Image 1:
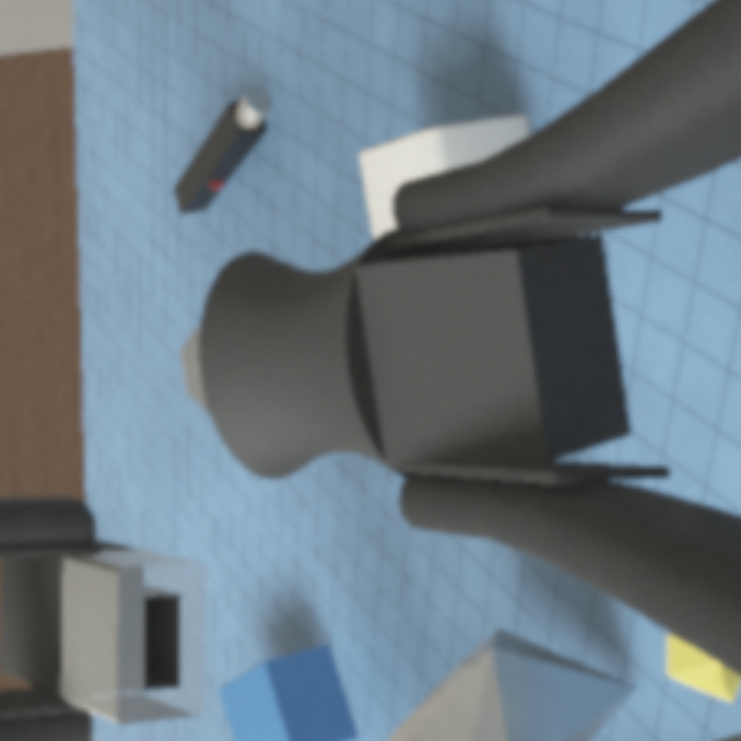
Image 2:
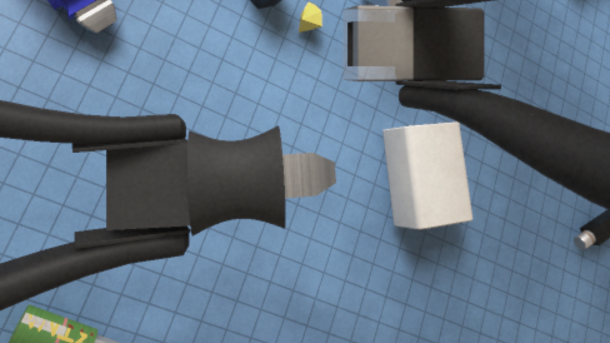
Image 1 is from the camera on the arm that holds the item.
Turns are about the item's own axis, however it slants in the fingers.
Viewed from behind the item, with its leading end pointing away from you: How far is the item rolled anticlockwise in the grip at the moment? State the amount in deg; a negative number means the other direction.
9
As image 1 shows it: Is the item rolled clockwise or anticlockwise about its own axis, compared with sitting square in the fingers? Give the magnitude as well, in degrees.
anticlockwise, 9°
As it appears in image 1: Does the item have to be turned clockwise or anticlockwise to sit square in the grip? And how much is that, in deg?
clockwise, 9°
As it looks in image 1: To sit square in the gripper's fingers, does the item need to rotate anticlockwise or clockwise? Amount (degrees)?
clockwise, 9°
